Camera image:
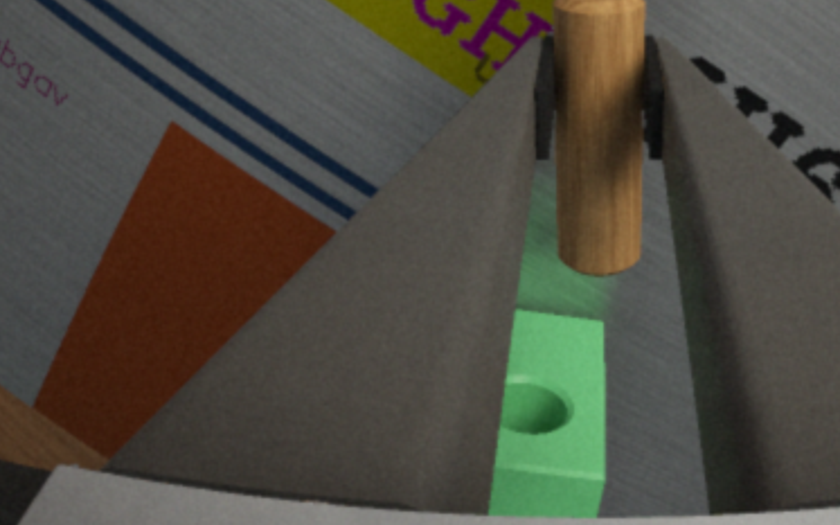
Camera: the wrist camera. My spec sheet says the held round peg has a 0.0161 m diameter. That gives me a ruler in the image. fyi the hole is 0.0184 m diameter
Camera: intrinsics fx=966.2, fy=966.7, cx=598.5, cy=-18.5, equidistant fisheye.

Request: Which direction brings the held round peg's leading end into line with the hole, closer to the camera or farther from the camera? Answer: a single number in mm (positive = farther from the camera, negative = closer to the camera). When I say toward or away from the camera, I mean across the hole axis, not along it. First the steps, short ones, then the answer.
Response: Tip at (599,260), hole at (527,403)
Gap along the axis ≈ 45.1 mm
Pushed straight in, it lands at (566,432)
Its miss has a component of 21.7 px closer to the camera
Scale that way ≈ 2.84 px/mm
Offset = 21.7 / 2.84 = 7.6 mm
Answer: 7.6
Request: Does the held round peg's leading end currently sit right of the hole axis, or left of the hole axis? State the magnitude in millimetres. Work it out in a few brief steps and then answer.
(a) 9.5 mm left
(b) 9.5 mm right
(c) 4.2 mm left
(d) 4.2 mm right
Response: Tip at (599,260), hole at (527,403)
Gap along the axis ≈ 45.1 mm
Pushed straight in, it lands at (566,432)
Its miss has a component of 43.3 px right
Scale that way ≈ 4.57 px/mm
Offset = 43.3 / 4.57 = 9.5 mm
Answer: b
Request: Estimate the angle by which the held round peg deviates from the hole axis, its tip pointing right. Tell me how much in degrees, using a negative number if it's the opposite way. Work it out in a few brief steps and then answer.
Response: Tip at (599,260)
50 mm back along its center line: (599,12)
If it were straight, that would be at (643,15)
The difference has a component of 44.4 px left
At about 5.69 px/mm, that's 44.4 / 5.69 = 7.8 mm
Its back end leans asin(7.8 / 50) = 9° that way, so its tip points right
Answer: 9
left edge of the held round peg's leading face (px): (566,258)
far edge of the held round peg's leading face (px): (600,244)
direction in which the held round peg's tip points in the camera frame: [0.00, 0.97, 0.24]
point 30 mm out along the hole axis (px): (544,294)
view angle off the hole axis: 51°
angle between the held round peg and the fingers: 90°
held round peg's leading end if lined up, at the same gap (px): (554,233)
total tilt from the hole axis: 9°
